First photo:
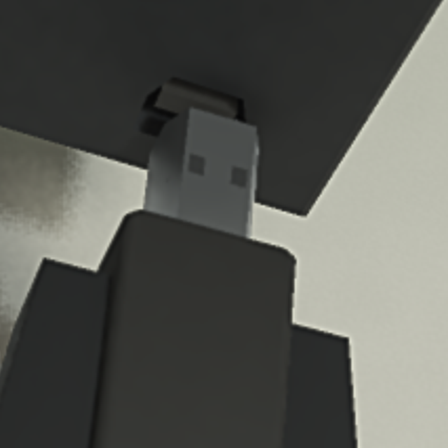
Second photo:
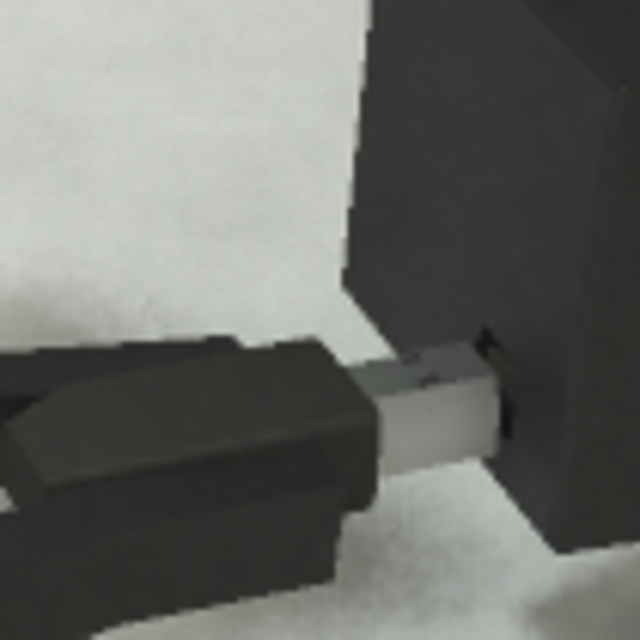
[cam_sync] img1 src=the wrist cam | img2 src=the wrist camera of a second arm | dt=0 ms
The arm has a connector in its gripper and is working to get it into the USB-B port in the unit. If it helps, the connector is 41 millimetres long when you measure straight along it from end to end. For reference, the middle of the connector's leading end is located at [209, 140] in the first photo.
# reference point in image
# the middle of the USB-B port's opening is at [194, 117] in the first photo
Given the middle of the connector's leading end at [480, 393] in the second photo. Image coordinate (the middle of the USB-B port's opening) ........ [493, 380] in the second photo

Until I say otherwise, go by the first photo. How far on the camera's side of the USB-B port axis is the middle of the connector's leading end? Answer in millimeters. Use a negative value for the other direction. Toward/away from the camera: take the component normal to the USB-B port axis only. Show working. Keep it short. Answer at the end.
The first photo: tip at [209, 140], USB-B port at [194, 117]
The second photo: tip at [480, 393], USB-B port at [493, 380]
Let g be the gap along the axis, d the offset away from the first photo's camera, and s the offset to the right in the first photo
s ≈ 1.5 mm
In the first photo it looks 1.7 mm out along the axis: 0.75 g + 0.66 d = 1.7
In the second photo it looks 1.0 mm across the axis (down is positive): 0.93 d + 0.37 s = 1.0
Solving: g = 1.8 mm, d = 0.5 mm
So: -0.5

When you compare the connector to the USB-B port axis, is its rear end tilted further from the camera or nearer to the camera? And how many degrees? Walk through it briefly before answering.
Tip at [209, 140]
20 mm back along its center line: [187, 344]
If it were straight, that would be at [184, 338]
The difference has a component of 6.2 px further from the camera
At about 7.12 px/mm, that's 6.2 / 7.12 = 0.9 mm
Its rear end leans asin(0.9 / 20) = 3° that way, so its tip points nearer to the camera
So: further, 3°
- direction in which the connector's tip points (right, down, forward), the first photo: [0.00, -0.88, 0.48]
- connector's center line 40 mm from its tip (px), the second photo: [29, 484]
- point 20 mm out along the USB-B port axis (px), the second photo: [269, 414]
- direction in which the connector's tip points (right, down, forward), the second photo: [0.97, -0.19, 0.13]
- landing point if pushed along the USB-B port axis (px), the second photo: [501, 390]
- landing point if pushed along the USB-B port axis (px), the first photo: [212, 123]
